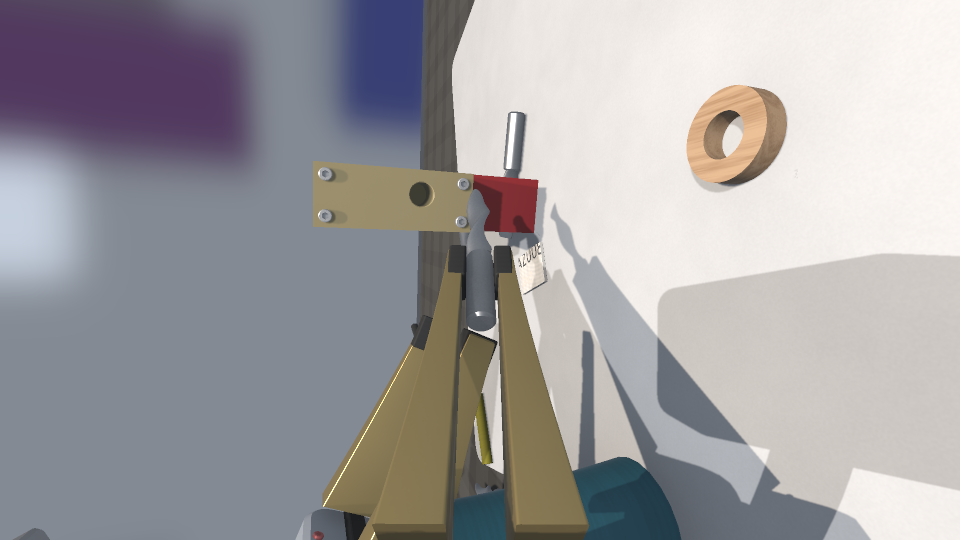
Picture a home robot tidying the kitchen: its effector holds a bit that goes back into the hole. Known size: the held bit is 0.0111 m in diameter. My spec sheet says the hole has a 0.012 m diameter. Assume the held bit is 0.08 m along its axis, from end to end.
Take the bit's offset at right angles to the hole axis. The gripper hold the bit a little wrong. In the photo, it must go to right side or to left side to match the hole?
Left side
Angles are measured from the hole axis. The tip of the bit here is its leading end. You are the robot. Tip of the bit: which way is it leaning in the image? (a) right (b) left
a
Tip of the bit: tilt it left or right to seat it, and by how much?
Left by 14.1°
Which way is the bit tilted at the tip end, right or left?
Right
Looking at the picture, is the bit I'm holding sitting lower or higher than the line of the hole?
lower
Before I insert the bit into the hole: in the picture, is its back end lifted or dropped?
Dropped
